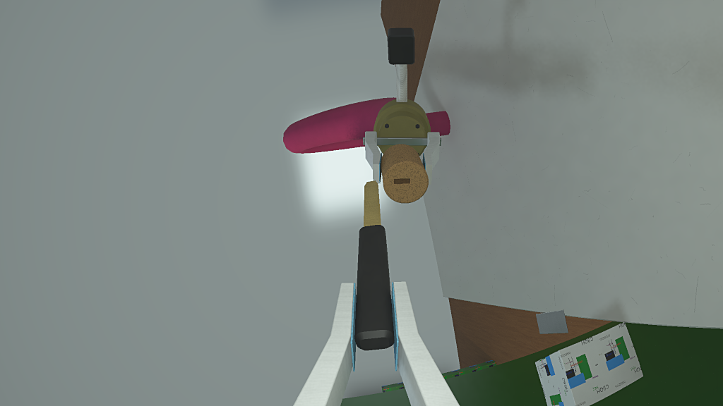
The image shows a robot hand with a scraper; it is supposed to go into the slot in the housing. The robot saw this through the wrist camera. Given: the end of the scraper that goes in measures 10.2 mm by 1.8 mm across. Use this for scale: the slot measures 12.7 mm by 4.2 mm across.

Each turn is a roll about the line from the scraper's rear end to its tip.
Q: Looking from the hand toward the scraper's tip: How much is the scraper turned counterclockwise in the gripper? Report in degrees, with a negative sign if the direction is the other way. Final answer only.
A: +8
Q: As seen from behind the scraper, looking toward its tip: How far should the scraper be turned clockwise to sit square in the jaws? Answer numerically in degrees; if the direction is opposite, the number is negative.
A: +8
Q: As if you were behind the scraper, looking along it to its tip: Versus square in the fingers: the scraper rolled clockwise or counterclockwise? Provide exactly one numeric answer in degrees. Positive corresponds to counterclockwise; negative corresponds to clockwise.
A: +8
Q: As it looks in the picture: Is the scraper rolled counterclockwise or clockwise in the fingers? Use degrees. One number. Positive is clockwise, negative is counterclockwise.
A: -8
